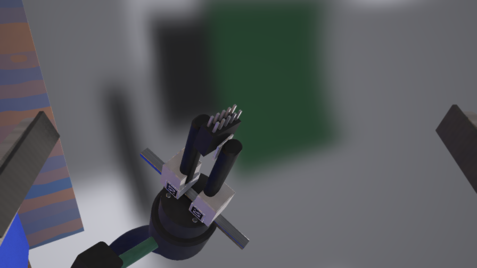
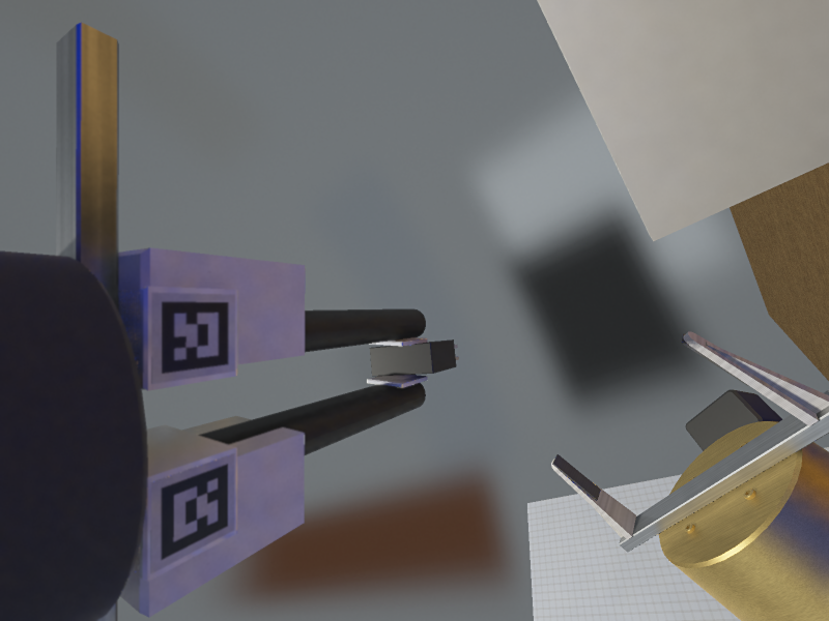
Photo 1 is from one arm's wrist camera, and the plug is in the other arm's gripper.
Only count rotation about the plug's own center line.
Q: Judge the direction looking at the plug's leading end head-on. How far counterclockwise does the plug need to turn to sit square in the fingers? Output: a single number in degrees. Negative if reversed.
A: 7

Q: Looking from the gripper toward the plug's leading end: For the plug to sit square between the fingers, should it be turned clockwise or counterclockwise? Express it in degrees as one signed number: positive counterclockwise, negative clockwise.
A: -7

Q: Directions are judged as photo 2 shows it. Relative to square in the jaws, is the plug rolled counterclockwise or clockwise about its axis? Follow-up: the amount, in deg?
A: counterclockwise, 7 deg
